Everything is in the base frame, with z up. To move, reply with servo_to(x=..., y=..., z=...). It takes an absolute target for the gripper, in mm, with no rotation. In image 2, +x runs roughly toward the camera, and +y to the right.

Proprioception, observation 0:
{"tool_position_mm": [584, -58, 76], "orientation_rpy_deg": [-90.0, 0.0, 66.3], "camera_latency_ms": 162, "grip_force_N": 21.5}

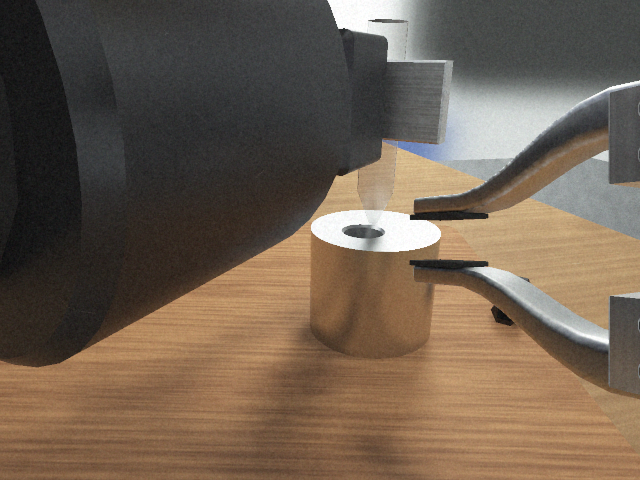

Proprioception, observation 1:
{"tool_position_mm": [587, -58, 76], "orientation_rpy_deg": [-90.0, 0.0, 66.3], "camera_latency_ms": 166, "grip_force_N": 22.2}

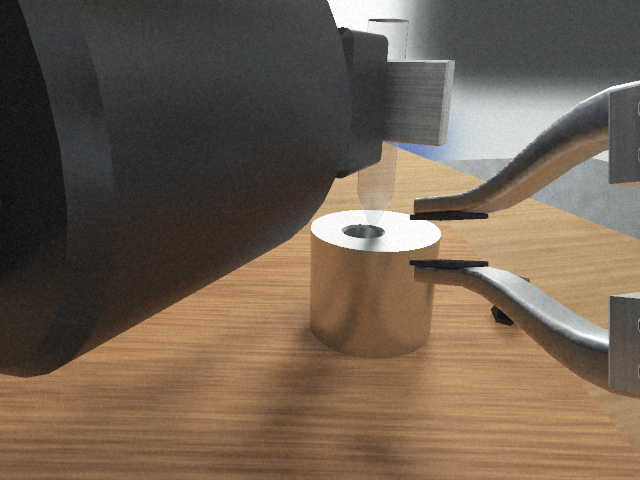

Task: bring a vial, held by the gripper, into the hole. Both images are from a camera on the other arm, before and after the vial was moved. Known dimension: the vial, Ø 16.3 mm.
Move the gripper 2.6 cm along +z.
servo_to(x=587, y=-58, z=102)
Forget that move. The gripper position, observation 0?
[584, -58, 76]
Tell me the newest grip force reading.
22.2 N
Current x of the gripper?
587 mm
